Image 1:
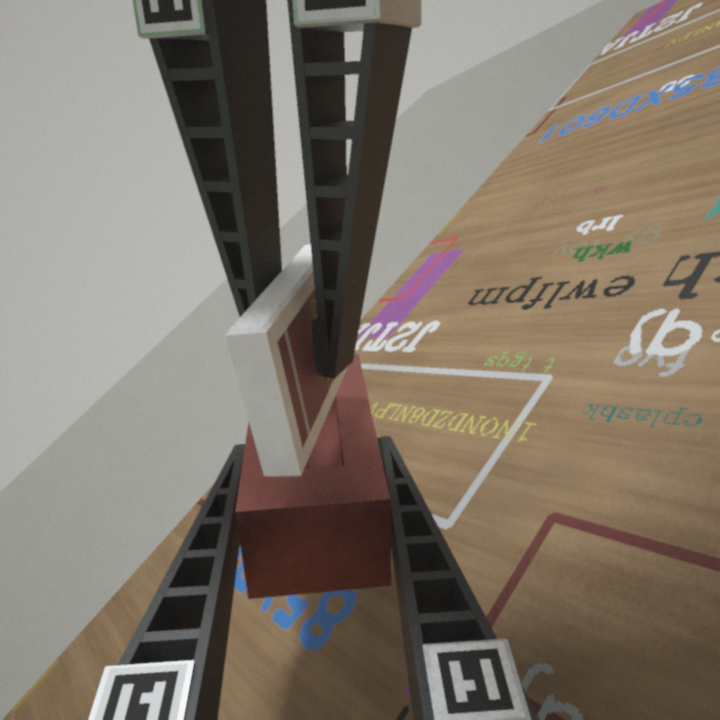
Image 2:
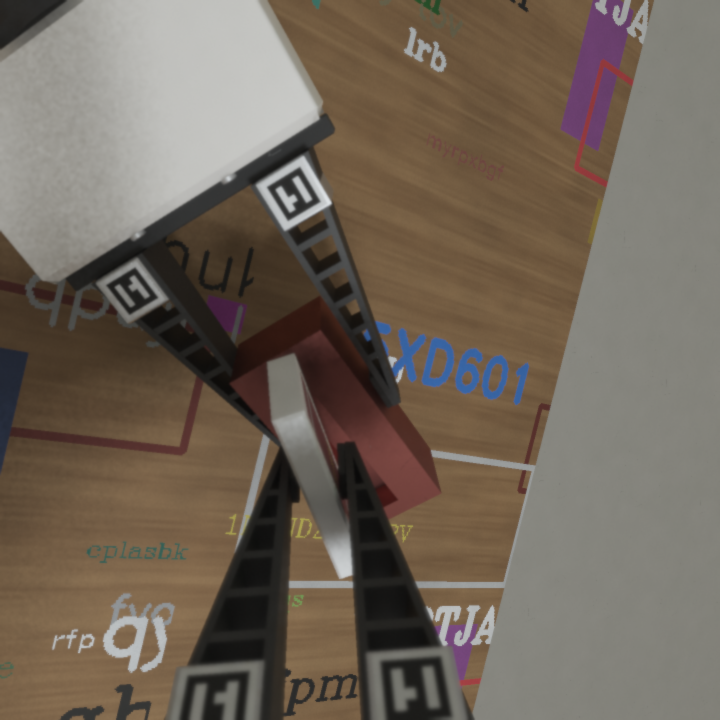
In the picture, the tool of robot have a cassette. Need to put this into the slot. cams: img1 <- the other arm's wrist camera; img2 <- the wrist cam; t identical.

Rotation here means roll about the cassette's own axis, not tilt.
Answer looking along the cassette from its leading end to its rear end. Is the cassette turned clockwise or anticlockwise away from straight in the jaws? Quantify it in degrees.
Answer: Clockwise, 14°
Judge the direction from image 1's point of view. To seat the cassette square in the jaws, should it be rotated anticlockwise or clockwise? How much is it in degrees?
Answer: Clockwise, 14°
